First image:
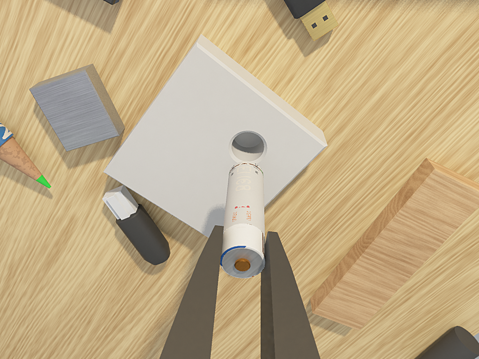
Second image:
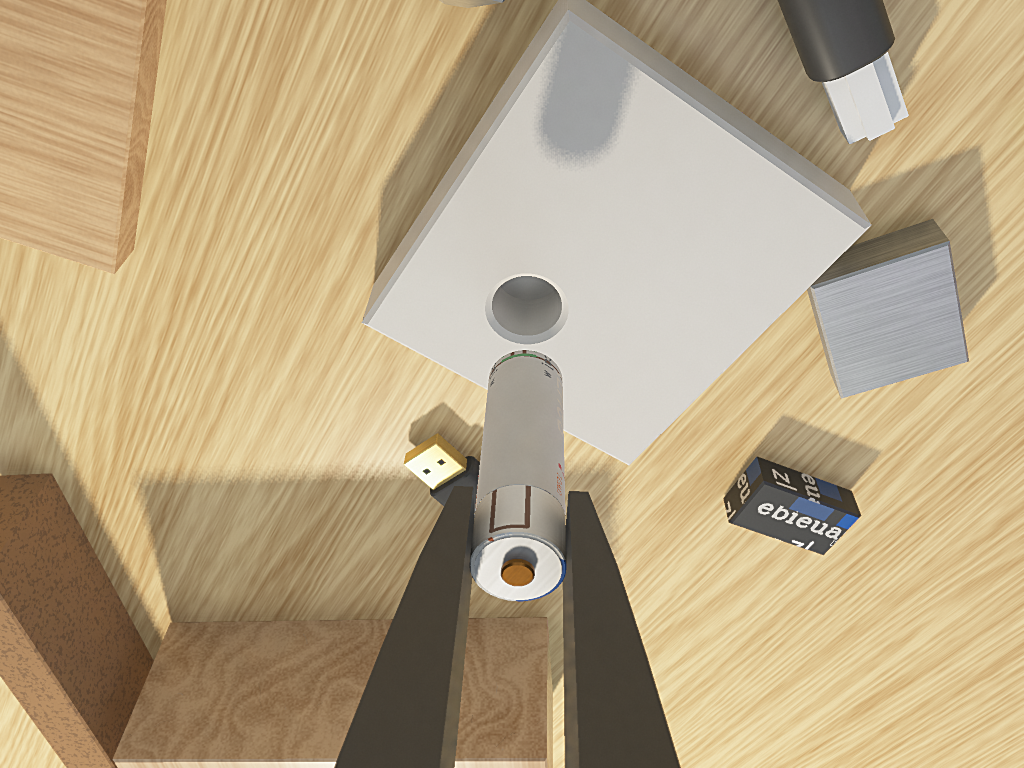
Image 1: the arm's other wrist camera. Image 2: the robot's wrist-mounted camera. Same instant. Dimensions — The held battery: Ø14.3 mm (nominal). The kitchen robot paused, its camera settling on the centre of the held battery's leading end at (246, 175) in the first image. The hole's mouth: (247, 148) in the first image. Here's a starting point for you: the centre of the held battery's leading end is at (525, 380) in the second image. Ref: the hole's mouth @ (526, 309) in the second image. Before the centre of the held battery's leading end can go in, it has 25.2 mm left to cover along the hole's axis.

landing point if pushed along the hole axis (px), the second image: (528, 310)
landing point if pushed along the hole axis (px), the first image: (247, 148)
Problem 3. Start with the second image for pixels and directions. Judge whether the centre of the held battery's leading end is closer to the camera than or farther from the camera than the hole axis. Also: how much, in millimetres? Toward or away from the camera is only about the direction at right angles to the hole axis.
0.2 mm farther
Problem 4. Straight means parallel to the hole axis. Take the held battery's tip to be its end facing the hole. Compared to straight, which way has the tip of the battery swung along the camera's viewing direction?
Away from the camera
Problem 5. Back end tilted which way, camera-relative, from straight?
Toward the camera.
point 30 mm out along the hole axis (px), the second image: (523, 394)
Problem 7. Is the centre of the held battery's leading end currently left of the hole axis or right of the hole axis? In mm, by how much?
0.4 mm right
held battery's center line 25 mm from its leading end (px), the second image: (522, 461)
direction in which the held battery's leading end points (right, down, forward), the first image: [0.04, -0.55, 0.83]
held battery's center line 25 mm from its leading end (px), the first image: (244, 213)
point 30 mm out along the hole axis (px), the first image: (246, 181)
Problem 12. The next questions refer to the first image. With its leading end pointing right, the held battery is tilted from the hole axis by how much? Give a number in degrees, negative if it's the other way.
0
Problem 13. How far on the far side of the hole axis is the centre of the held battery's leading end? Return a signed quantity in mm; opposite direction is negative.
-0.2
